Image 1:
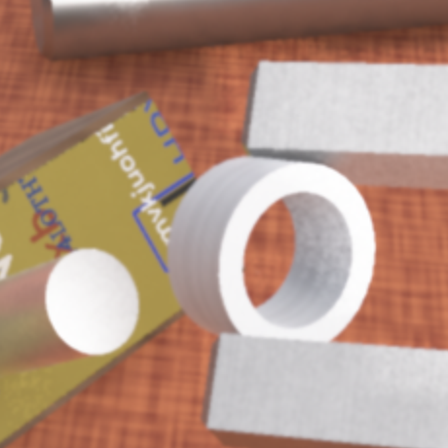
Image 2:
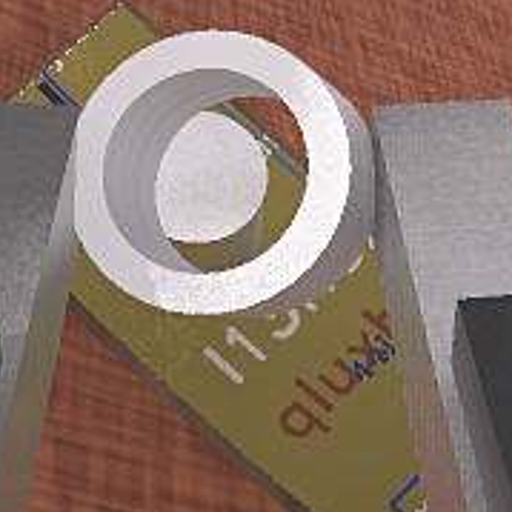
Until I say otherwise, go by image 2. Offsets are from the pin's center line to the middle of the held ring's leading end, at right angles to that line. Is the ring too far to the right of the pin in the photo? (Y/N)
Y
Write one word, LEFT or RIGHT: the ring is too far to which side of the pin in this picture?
RIGHT
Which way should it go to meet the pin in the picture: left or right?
Left
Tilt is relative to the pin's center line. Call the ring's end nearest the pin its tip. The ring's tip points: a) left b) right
b
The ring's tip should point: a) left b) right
a
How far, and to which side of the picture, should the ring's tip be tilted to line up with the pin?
18° to the left
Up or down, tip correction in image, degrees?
Down 4°
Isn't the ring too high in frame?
No
